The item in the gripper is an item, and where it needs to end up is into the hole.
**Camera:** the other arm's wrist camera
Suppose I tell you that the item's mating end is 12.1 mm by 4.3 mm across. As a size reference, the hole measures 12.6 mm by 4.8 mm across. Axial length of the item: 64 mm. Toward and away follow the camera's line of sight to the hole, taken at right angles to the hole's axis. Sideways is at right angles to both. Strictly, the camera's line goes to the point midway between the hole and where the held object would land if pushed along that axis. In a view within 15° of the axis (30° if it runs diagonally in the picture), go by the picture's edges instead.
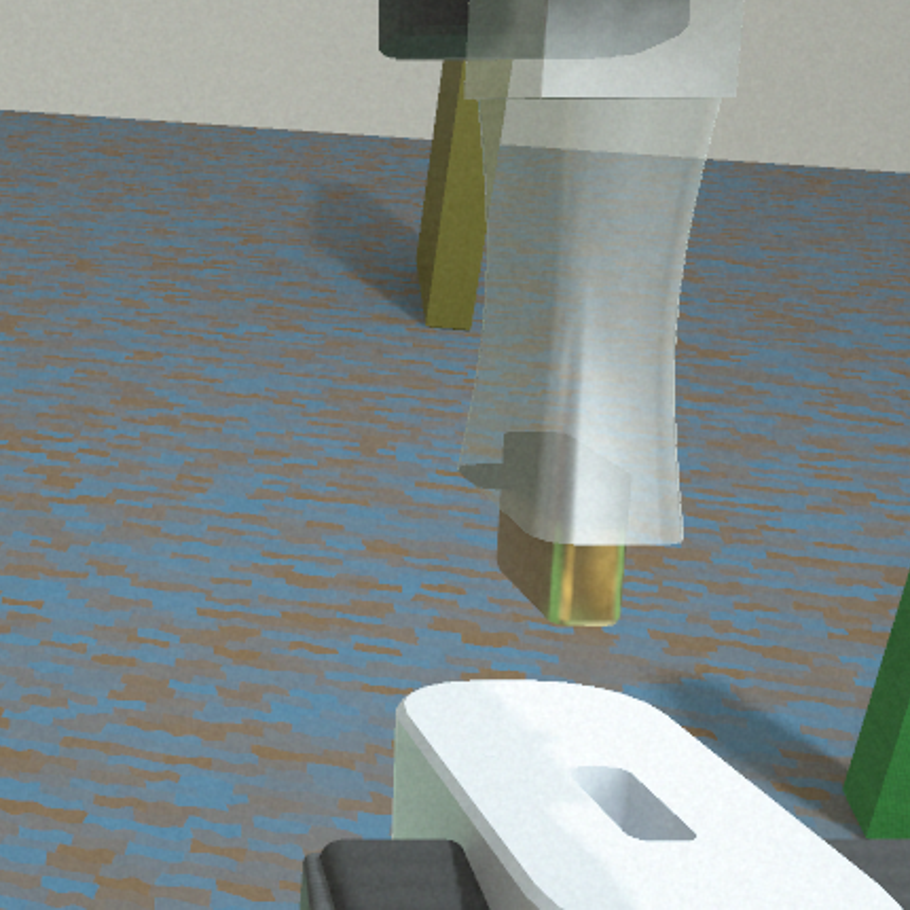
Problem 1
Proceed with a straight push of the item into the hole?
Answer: No. Tilt the item's tail end 4 degrees farther from the camera, pivoting on its tip. Shift the item 0.0051 m right and 0.0113 m farther from the camera. Then push it straight in.
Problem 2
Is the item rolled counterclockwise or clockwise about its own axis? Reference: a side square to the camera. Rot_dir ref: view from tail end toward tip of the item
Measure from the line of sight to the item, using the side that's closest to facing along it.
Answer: counterclockwise
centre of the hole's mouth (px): (628, 801)
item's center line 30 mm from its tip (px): (587, 110)
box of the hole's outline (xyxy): [561, 766, 704, 841]
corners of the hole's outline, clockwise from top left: (561, 766), (624, 766), (704, 841), (632, 841)
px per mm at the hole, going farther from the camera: 5.5
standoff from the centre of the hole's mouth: 0.0174 m
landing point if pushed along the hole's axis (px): (543, 856)
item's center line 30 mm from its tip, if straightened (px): (574, 111)
